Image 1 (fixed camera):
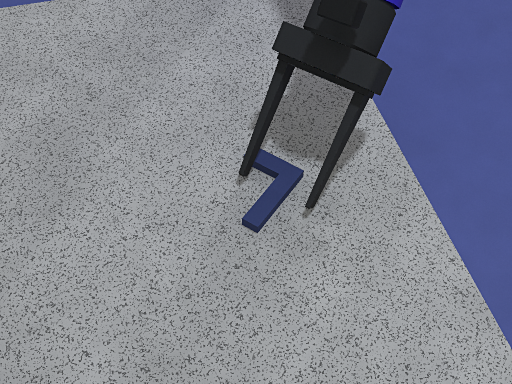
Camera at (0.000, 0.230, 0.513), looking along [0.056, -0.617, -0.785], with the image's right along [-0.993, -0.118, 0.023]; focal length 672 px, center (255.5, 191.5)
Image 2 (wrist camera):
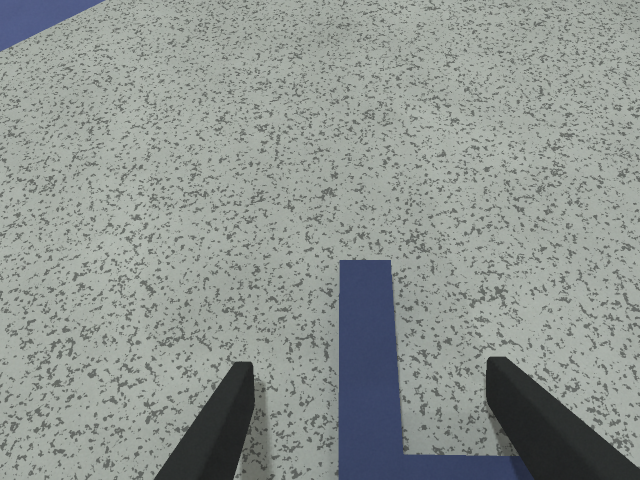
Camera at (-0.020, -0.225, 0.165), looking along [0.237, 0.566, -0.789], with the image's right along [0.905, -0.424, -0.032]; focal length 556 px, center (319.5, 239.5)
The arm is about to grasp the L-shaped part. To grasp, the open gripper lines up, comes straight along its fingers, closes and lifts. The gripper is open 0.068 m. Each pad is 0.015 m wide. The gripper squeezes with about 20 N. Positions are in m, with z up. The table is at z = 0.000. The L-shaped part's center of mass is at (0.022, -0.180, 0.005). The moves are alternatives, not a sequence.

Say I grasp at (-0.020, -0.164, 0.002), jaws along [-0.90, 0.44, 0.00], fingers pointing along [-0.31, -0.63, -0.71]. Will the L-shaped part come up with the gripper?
No

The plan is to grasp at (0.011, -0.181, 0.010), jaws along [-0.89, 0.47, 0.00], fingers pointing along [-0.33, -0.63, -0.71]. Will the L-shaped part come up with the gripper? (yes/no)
yes

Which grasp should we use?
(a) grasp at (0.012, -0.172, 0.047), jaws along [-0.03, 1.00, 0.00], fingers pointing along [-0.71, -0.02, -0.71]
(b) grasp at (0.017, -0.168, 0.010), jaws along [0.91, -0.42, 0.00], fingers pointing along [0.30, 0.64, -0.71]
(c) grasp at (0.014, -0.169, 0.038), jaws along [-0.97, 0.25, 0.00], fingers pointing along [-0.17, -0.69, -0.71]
(b)

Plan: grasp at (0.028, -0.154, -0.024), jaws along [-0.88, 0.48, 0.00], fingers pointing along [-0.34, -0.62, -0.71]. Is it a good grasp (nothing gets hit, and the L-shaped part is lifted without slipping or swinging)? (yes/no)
no
